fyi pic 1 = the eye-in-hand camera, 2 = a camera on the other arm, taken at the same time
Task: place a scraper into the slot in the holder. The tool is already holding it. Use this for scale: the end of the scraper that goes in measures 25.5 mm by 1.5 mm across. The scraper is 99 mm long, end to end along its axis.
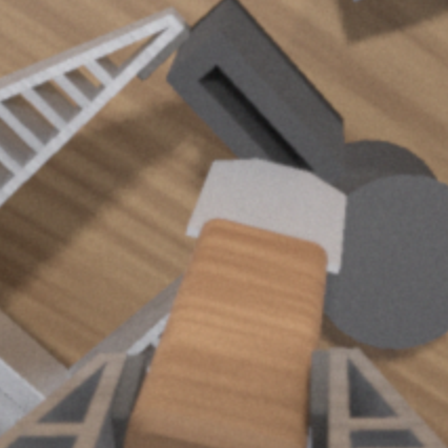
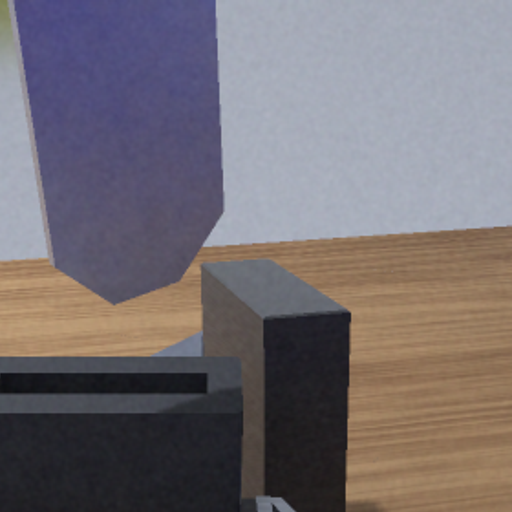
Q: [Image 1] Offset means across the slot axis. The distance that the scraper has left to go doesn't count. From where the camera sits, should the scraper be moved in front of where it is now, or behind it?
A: in front

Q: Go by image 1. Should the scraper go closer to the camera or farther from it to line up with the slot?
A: Closer

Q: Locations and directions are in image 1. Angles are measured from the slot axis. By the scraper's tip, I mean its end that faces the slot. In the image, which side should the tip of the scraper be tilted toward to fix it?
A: Left

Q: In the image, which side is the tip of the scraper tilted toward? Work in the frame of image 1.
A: Right

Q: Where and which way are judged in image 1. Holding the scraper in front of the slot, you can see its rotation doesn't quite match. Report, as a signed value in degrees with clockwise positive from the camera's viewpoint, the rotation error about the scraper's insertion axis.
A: -35 degrees

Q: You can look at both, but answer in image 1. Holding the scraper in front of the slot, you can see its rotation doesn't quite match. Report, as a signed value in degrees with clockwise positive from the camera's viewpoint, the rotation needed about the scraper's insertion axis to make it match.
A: +35 degrees

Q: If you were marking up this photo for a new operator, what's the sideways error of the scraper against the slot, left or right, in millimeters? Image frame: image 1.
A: Right, 6.1 mm

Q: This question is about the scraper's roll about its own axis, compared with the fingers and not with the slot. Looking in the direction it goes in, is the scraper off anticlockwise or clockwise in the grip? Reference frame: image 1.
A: clockwise
